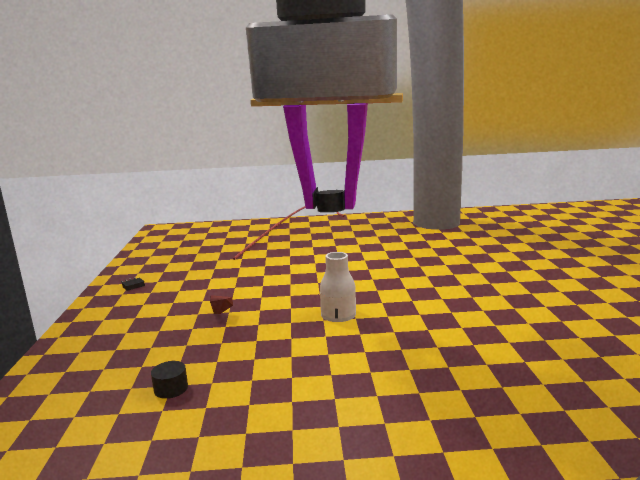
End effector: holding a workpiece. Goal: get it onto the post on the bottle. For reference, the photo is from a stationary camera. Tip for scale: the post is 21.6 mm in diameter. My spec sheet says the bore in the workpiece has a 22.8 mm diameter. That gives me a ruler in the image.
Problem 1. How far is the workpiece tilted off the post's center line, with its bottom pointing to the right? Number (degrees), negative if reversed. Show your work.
Bottom at (331, 210)
10 mm back along its center line: (330, 199)
If it were straight, that would be at (330, 199)
The difference has a component of 0.4 px to the left
At about 1.08 px/mm, that's 0.4 / 1.08 = 0.4 mm
Its tail end leans asin(0.4 / 10) = 2° that way, so its bottom points to the right
Final answer: 2
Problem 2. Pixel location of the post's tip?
(336, 255)
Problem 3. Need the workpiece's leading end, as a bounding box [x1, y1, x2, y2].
[317, 207, 345, 212]
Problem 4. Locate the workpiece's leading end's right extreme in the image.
(345, 209)
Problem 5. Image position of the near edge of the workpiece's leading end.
(331, 212)
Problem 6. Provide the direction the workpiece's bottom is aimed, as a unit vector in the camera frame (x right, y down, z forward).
[0.07, 0.97, 0.22]
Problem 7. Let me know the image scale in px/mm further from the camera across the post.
0.4
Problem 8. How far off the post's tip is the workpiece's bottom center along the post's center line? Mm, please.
45.4 mm
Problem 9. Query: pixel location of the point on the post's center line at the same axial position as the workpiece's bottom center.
(335, 209)
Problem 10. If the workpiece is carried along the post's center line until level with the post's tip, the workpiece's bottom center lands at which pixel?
(332, 256)
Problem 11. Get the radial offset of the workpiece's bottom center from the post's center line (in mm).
3.9
